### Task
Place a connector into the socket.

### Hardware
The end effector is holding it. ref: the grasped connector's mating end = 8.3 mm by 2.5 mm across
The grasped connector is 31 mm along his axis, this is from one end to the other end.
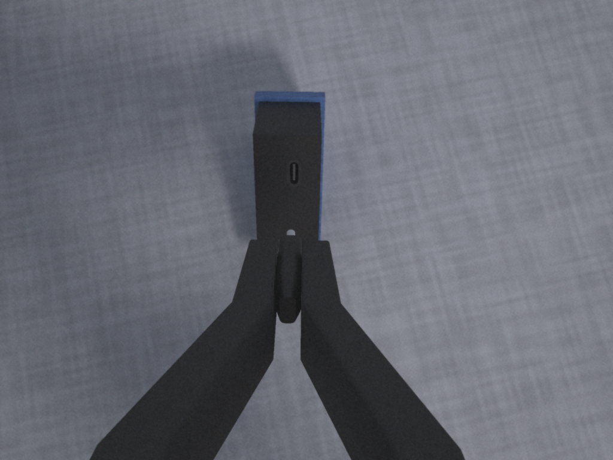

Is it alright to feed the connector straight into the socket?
Yes. It's lined up and straight, so guide it straight in.

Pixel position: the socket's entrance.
[294, 173]

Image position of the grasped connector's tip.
[291, 240]

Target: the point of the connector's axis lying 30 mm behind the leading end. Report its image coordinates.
[287, 307]

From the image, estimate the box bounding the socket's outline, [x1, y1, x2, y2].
[289, 162, 298, 183]

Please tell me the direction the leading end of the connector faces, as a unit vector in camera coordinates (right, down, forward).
[0.00, -0.55, 0.83]

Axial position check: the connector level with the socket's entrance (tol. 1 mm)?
no

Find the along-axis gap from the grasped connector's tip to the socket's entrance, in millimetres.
42.9 mm

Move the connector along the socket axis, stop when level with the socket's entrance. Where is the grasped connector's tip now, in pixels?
[294, 173]
